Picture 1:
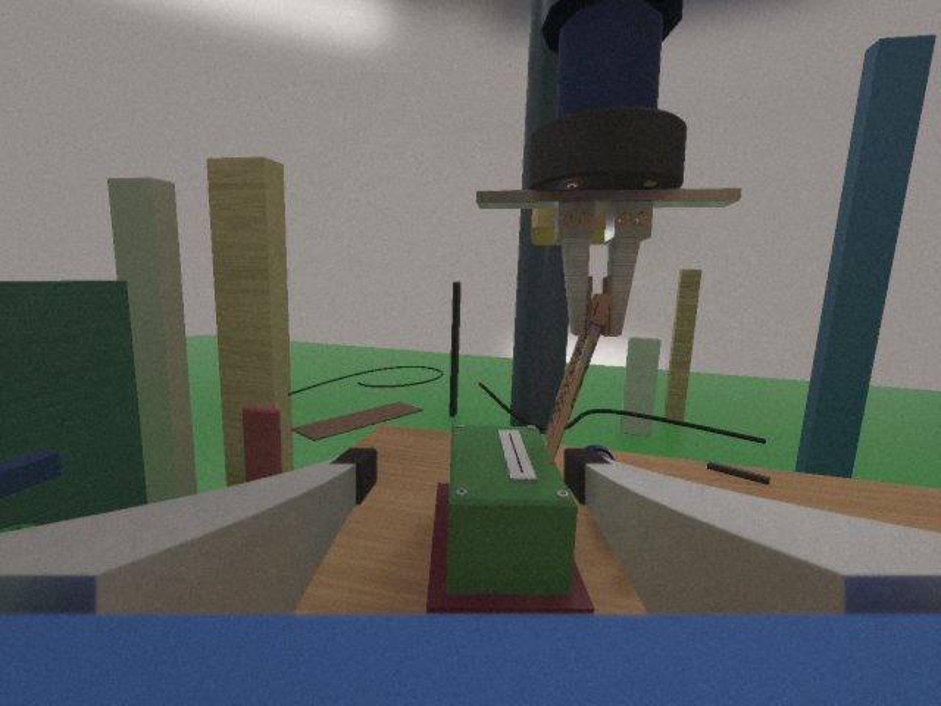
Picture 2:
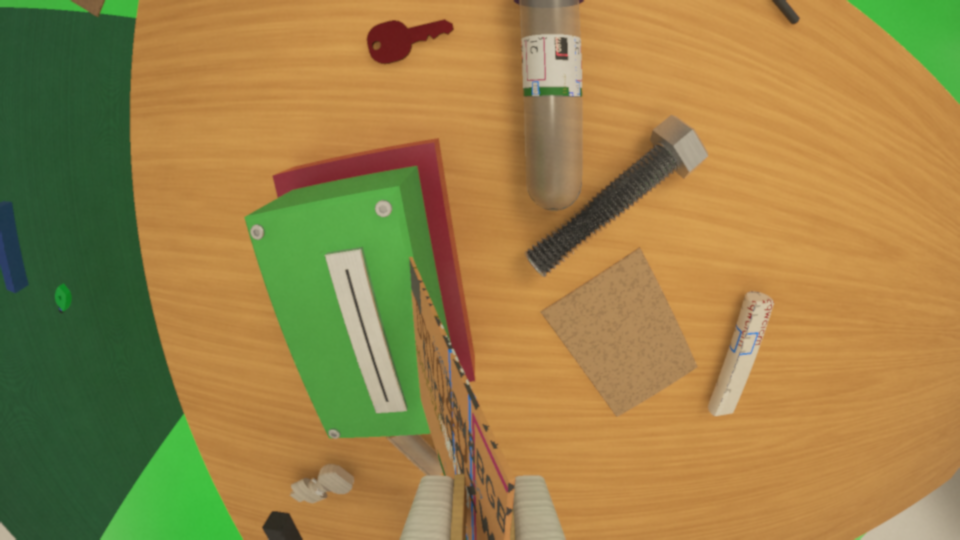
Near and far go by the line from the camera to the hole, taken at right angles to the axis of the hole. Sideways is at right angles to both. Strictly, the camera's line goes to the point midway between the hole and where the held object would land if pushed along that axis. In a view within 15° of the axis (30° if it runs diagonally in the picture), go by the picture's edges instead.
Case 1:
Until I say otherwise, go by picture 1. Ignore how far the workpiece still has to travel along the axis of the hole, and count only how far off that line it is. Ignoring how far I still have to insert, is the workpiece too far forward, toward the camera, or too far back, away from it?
It's too far back.
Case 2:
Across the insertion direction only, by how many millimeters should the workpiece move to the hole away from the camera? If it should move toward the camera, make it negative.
-5.1 mm
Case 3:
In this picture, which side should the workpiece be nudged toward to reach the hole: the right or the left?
It should be nudged toward the left.
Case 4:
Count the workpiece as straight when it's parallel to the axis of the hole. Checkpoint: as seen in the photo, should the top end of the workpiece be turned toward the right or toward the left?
left
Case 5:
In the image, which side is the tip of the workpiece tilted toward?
Left
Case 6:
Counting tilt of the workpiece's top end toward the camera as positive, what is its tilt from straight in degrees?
-3°
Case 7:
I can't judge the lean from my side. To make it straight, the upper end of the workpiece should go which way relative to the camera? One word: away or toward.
toward
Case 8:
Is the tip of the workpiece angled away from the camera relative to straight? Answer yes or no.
no
